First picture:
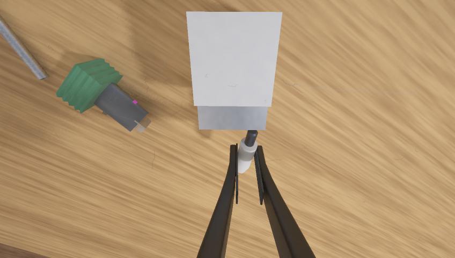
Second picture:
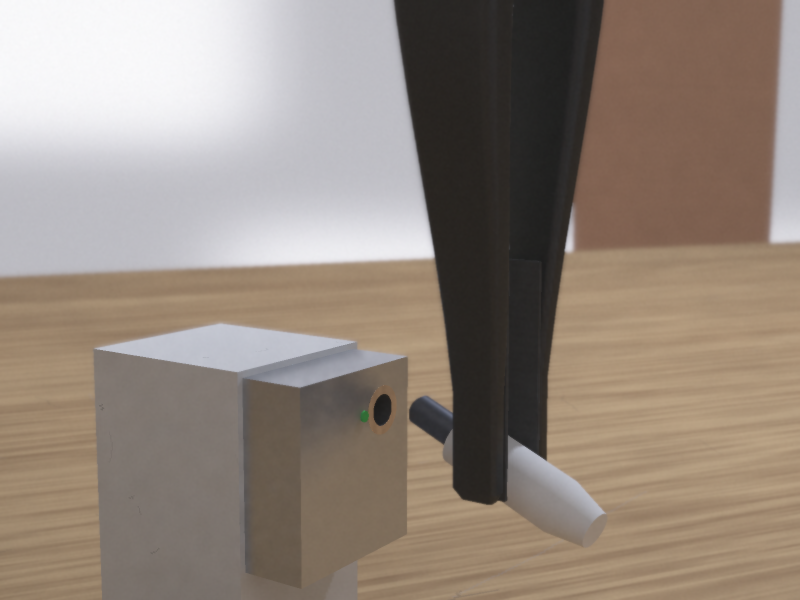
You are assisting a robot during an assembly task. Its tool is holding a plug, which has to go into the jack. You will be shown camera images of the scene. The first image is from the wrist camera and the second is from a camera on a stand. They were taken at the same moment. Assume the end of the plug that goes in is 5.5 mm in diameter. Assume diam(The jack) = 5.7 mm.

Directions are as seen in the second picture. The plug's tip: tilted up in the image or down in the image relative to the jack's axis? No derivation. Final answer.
Up
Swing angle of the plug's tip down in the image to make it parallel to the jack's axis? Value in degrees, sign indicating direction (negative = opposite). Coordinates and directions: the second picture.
22
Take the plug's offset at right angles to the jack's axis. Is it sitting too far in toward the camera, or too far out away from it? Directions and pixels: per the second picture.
Too far out away from it
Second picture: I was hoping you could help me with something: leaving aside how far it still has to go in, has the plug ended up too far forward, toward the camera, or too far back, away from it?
back
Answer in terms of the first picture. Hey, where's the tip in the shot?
(253,131)
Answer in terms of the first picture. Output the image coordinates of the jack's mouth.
(246,122)
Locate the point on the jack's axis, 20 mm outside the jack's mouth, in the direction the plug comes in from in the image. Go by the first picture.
(244,154)
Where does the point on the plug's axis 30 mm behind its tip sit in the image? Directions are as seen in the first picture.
(243,161)
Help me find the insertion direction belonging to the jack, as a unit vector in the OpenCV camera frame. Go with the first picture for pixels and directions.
[0.00, -0.88, -0.47]
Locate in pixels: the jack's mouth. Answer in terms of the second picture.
(382,409)
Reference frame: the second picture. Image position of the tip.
(416,406)
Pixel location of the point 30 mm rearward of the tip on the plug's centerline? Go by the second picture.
(547,497)
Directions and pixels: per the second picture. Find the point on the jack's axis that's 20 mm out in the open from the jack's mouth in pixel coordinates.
(480,426)
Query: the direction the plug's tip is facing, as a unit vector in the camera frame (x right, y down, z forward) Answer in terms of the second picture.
[-0.71, -0.44, 0.55]
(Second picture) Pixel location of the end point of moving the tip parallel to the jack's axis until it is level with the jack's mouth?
(393,403)
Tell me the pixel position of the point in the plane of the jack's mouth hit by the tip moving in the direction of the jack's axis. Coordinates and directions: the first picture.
(253,122)
